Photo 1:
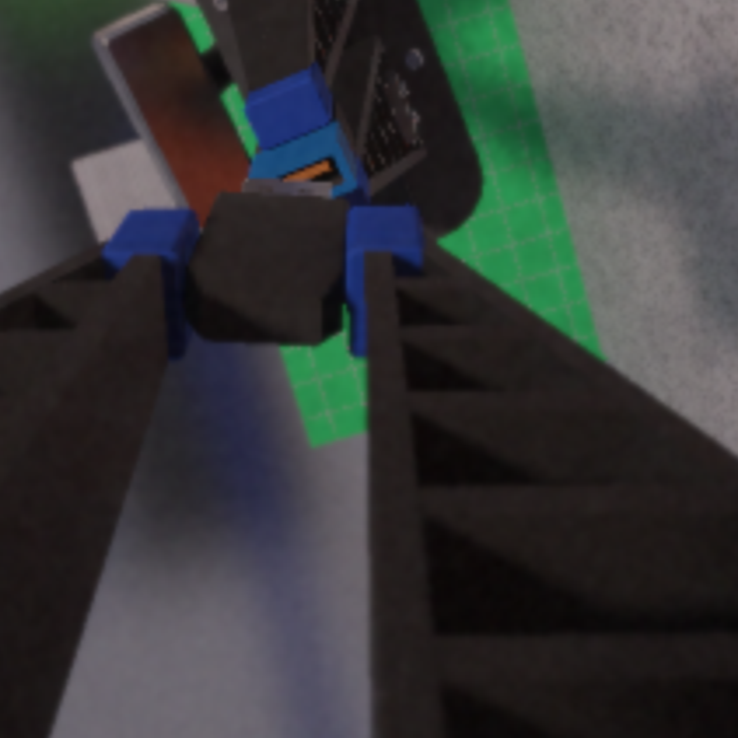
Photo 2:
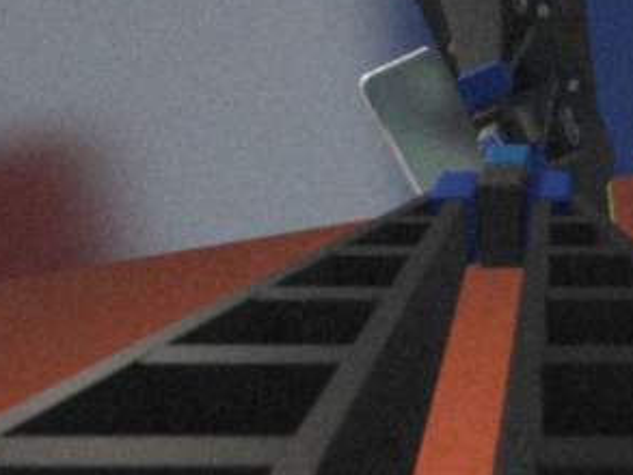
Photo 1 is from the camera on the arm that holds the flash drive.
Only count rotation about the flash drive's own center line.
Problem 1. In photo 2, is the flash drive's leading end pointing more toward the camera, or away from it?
Toward
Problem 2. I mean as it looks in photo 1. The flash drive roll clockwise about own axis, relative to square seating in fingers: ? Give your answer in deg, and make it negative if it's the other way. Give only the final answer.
4
